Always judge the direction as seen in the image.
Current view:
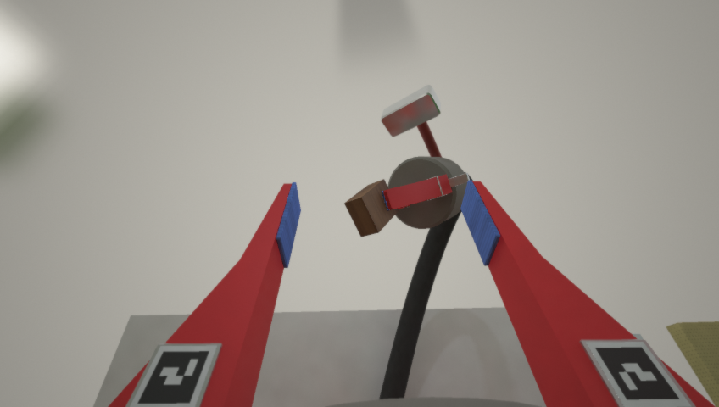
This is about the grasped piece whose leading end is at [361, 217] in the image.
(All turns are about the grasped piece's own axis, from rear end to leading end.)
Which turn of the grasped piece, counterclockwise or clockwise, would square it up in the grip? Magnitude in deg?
0°
